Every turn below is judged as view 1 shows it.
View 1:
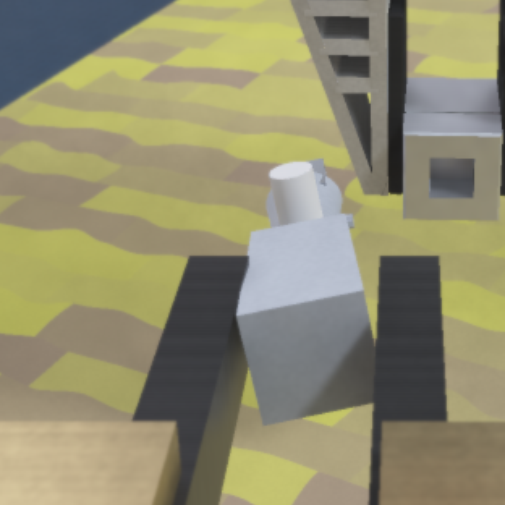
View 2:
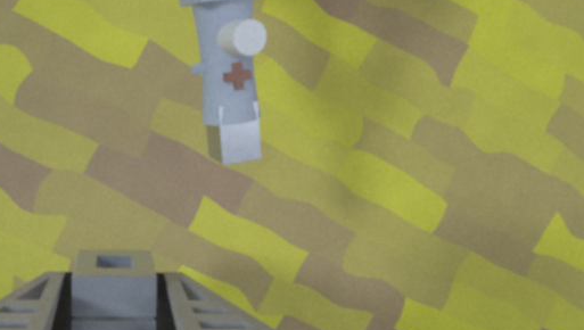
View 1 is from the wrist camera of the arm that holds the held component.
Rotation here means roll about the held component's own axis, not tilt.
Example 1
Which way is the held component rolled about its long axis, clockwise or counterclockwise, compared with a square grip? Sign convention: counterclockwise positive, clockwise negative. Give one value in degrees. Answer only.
+10
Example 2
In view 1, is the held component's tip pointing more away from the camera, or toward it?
away
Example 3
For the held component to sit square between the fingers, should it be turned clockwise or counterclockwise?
clockwise
